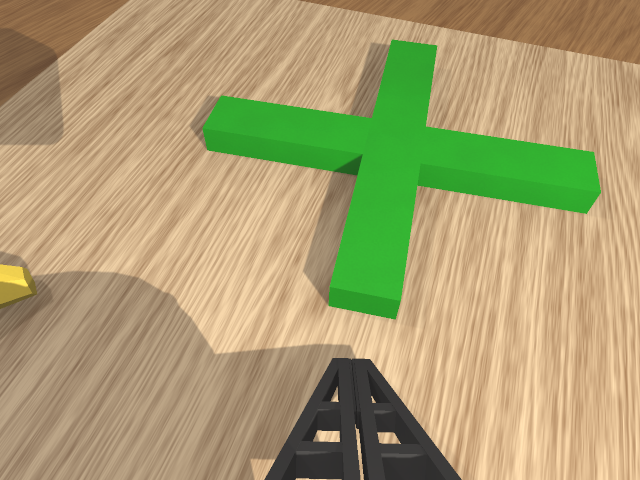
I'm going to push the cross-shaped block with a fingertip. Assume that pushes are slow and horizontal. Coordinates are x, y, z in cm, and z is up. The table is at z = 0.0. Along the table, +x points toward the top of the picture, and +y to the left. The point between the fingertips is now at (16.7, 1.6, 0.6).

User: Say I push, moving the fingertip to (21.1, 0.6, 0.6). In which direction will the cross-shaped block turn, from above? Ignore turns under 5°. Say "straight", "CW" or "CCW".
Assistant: straight

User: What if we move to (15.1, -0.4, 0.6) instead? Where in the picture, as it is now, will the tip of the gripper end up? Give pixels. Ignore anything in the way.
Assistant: (421, 418)

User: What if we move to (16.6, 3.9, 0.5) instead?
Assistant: (279, 369)
